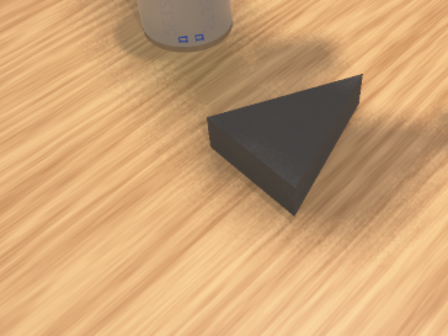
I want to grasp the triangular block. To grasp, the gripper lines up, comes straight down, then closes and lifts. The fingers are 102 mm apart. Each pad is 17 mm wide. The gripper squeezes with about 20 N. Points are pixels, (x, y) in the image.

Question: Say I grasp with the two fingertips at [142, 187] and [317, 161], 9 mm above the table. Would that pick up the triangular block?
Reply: No.
